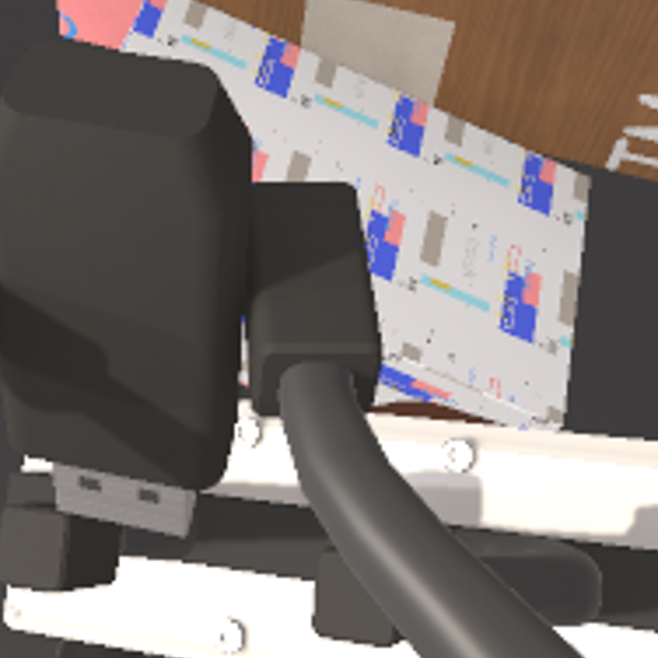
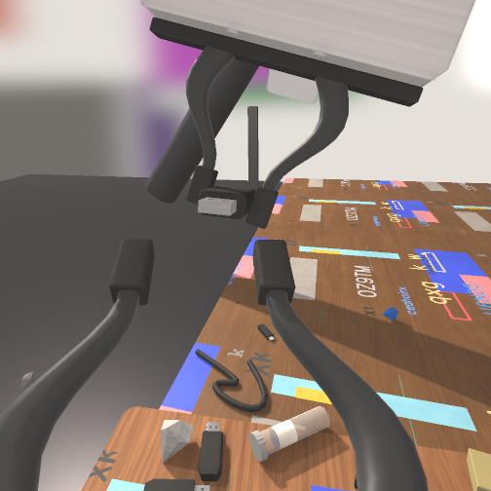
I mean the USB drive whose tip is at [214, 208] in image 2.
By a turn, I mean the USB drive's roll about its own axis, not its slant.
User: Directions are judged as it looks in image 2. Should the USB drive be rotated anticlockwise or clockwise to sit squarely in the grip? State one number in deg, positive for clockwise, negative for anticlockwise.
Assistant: 14
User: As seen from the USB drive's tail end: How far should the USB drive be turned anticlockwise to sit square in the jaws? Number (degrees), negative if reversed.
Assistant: 14
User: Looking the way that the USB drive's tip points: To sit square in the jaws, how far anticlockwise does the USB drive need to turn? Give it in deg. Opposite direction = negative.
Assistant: 14
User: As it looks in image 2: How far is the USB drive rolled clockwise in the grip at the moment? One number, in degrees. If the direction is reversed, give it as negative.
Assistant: -14
